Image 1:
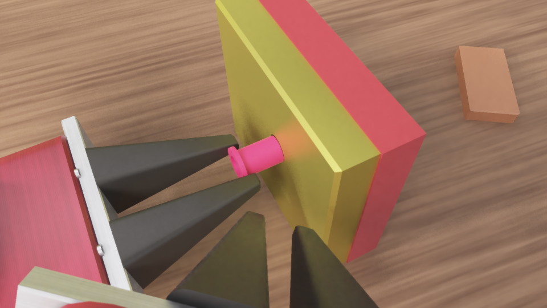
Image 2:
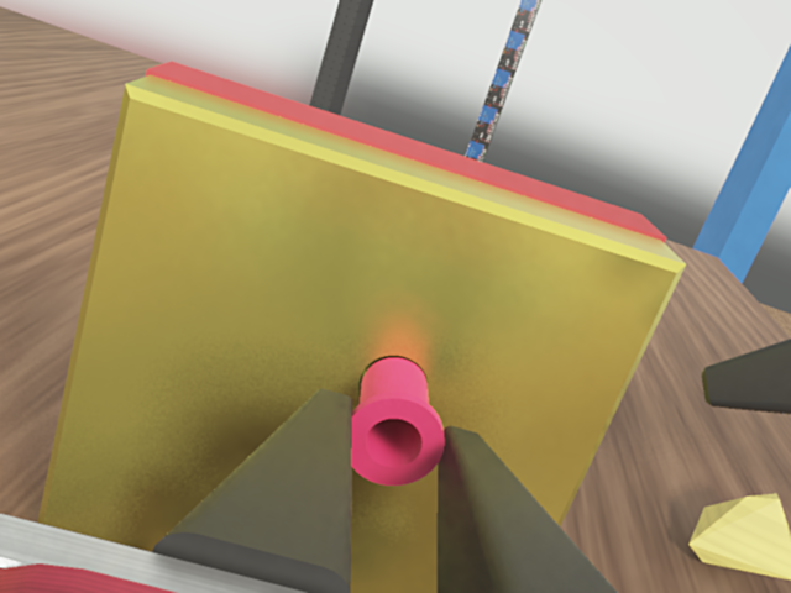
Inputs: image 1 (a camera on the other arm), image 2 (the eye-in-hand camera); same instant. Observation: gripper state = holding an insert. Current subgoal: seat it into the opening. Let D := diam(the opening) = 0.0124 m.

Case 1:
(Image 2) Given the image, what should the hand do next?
It's lined up and straight, so guide it straight in.
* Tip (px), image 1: (277, 148)
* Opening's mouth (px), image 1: (277, 148)
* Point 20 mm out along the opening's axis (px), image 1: (233, 166)
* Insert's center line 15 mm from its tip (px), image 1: (244, 162)
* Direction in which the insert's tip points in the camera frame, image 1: [0.89, -0.38, 0.25]
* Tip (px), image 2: (394, 387)
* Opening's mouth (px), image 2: (393, 386)
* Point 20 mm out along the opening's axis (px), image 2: (392, 445)
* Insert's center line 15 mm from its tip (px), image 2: (394, 430)
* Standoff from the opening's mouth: 0 mm
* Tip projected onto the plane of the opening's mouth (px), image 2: (394, 387)
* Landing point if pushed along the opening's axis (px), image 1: (277, 148)
